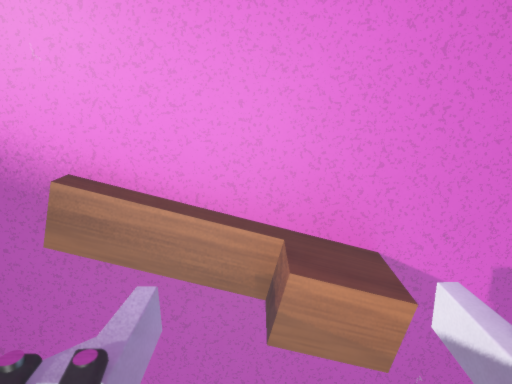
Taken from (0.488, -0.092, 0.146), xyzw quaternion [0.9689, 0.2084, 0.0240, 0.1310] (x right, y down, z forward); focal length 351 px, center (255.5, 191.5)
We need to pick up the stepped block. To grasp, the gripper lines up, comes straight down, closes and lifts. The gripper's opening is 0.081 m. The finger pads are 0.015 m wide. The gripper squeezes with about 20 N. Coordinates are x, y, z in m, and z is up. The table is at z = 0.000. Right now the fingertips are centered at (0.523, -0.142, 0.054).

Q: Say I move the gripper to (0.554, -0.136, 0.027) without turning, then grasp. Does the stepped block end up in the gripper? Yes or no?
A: Yes

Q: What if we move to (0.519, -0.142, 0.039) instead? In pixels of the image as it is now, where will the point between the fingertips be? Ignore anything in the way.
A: (280, 276)

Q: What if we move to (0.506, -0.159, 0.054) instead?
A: (218, 329)
